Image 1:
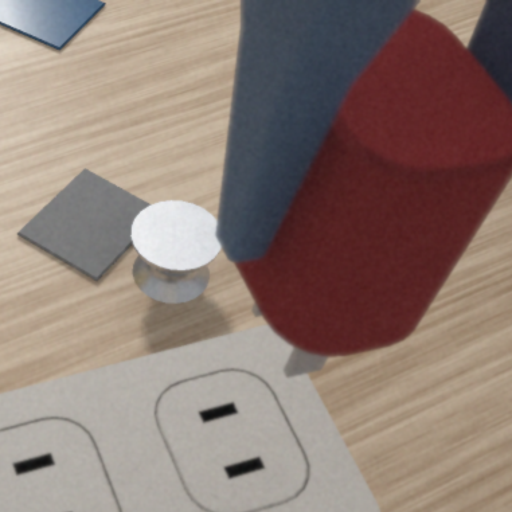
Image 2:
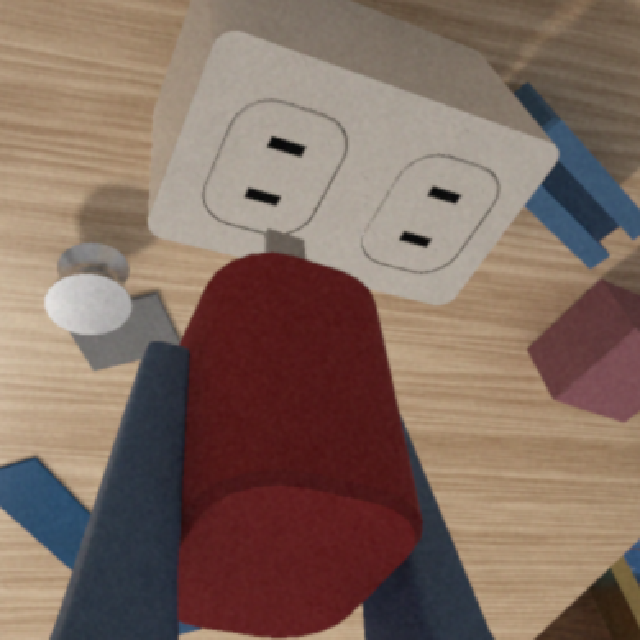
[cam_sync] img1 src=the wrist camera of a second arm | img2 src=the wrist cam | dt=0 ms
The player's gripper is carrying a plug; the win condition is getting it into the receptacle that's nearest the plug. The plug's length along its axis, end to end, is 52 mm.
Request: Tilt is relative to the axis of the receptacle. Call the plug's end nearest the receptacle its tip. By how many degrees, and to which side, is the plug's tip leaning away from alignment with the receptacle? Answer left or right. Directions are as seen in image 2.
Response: 4 degrees, right
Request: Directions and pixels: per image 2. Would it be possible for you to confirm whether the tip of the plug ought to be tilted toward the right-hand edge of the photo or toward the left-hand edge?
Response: It ought to be tilted toward the left-hand edge.
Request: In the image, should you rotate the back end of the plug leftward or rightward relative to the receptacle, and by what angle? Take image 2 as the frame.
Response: Rightward, 4°
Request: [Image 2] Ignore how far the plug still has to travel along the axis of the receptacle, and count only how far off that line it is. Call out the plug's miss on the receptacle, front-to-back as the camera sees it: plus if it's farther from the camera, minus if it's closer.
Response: -2 mm
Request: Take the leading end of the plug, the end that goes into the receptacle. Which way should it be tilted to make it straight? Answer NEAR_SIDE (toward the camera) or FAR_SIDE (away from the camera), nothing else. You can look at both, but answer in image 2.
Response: NEAR_SIDE
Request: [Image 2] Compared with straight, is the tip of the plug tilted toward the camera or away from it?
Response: The tip is tilted 3° away from the camera.
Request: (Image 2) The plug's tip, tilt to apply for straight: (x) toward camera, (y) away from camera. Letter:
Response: x
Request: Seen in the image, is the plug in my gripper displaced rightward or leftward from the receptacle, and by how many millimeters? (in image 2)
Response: Leftward, 4 mm
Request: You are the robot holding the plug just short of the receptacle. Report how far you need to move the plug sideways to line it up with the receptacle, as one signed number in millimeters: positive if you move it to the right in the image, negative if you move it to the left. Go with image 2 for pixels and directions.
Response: +4 mm
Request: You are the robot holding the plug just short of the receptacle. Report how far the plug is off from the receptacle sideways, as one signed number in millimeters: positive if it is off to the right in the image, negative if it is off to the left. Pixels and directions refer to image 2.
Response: -4 mm
